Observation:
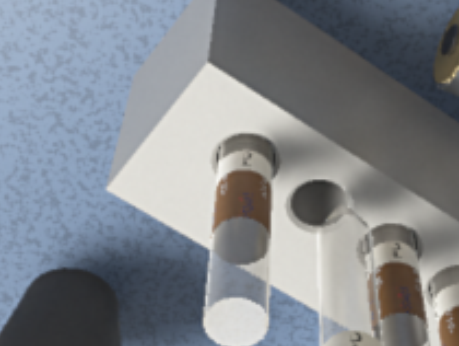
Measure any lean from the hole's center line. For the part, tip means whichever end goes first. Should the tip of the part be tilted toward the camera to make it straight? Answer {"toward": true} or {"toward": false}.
{"toward": true}
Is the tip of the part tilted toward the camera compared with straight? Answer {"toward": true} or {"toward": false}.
{"toward": false}
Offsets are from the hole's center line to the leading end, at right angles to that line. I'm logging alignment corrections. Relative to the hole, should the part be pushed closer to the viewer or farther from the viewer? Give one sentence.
It should be pushed farther from the viewer.
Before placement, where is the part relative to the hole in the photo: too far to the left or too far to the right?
It's too far to the right.
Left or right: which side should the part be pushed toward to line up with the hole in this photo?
left
